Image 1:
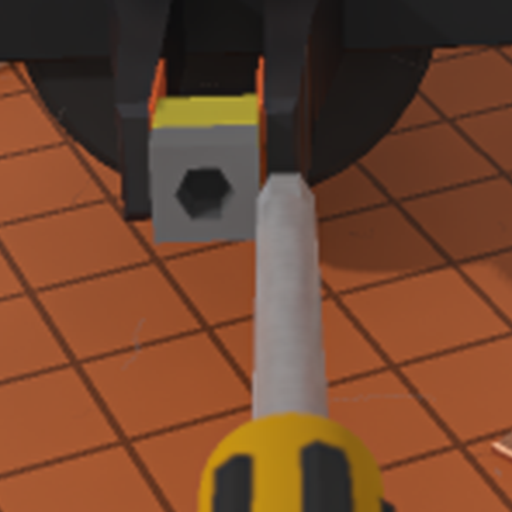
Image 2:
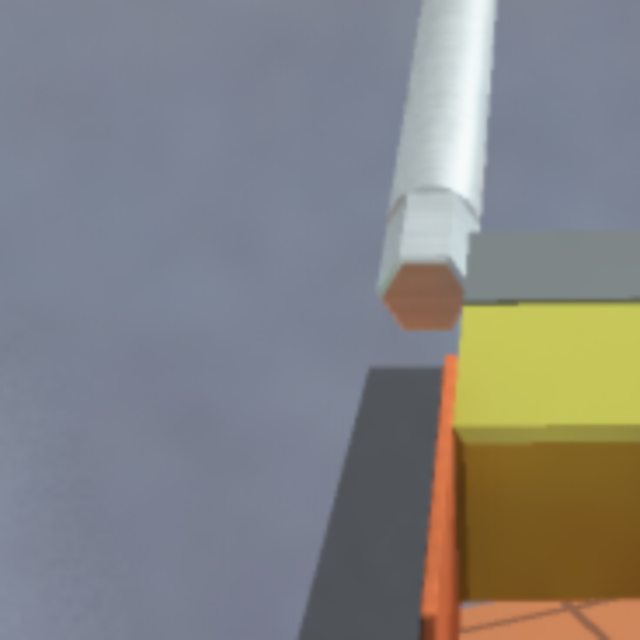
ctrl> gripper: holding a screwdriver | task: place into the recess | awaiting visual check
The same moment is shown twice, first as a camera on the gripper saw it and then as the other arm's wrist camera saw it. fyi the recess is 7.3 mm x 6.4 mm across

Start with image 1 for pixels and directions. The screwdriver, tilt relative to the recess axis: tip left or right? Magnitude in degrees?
0 degrees
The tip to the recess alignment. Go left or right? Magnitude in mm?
9.7 mm left
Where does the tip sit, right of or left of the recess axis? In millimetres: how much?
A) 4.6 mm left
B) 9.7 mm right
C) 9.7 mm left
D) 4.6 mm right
B
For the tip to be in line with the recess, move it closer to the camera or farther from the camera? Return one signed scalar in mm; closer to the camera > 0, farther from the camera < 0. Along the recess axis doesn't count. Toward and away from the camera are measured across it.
-0.7
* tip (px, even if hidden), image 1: [286, 197]
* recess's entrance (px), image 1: [205, 194]
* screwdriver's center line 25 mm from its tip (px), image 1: [287, 264]
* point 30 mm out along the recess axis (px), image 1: [196, 275]
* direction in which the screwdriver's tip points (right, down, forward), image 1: [-0.05, -0.37, 0.93]
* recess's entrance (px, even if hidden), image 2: [566, 308]
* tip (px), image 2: [425, 295]
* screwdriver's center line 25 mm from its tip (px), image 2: [443, 139]
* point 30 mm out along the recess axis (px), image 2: [564, 121]
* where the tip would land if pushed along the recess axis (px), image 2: [423, 311]
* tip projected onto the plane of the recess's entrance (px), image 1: [285, 191]
